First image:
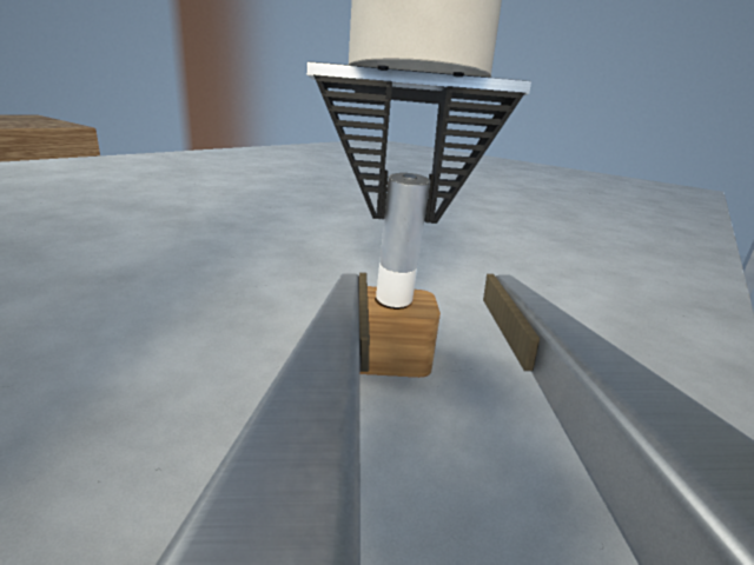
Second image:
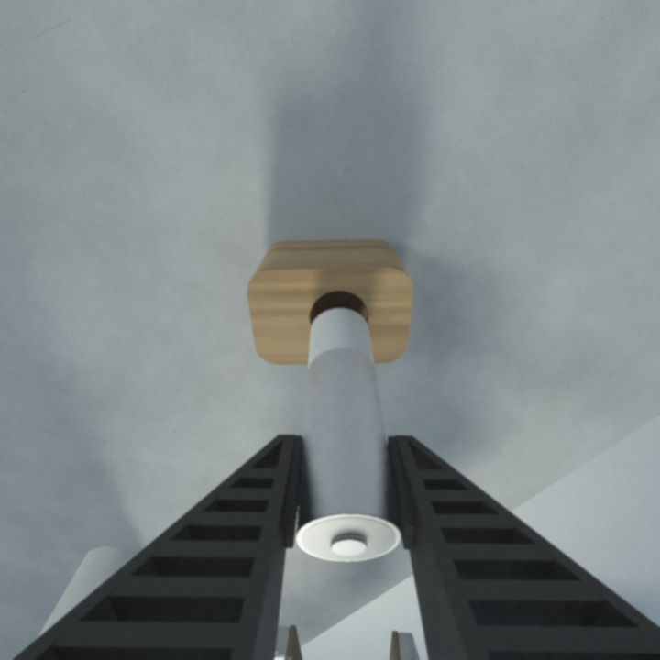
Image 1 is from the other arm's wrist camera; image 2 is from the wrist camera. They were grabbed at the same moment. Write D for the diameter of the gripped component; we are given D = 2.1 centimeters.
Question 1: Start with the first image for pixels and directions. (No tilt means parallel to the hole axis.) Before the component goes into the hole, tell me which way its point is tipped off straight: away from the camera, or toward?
Away

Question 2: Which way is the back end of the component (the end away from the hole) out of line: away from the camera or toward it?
Toward it

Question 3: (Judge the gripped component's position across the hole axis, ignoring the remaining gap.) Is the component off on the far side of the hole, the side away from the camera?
No

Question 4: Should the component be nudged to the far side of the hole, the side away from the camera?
Yes

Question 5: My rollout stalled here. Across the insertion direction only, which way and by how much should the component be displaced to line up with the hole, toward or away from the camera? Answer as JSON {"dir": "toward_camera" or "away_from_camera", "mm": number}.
{"dir": "away_from_camera", "mm": 3.6}
